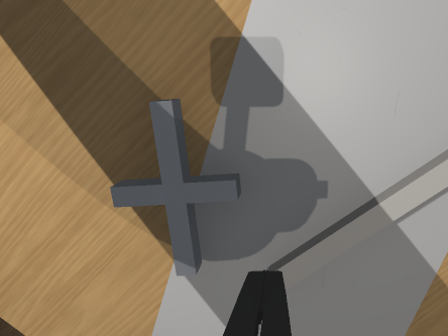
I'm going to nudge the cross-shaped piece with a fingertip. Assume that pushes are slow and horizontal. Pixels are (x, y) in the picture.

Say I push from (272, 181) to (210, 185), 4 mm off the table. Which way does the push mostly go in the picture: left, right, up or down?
left

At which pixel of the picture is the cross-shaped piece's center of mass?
(178, 190)

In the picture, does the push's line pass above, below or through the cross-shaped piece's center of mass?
Through it

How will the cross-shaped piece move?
It slides along with almost no turn.
